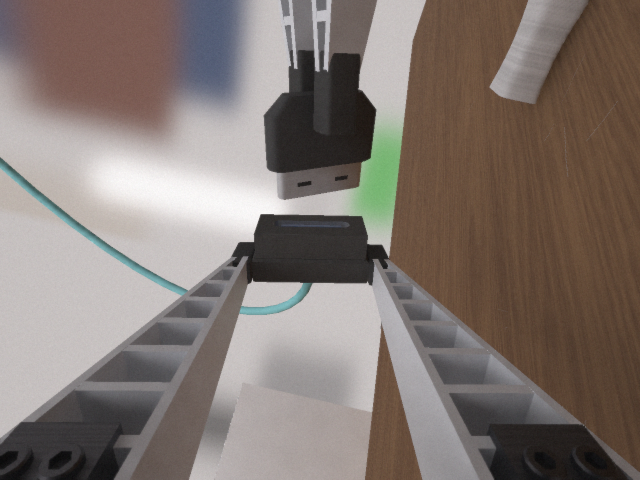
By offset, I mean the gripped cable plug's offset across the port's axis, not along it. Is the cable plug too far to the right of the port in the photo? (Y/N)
Y

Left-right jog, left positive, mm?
3.1 mm

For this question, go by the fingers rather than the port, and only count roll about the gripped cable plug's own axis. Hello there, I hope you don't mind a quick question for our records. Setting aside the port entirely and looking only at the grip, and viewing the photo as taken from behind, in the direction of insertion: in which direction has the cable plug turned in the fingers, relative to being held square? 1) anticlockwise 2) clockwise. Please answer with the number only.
2

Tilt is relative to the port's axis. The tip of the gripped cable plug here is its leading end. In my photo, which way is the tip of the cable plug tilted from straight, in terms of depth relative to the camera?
Away from the camera

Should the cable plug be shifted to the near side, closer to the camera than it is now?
No

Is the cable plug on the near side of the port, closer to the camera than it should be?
Yes

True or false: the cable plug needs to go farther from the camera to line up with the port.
True

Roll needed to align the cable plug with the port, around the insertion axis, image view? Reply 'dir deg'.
cw 23

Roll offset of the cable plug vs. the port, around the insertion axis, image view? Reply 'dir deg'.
ccw 23
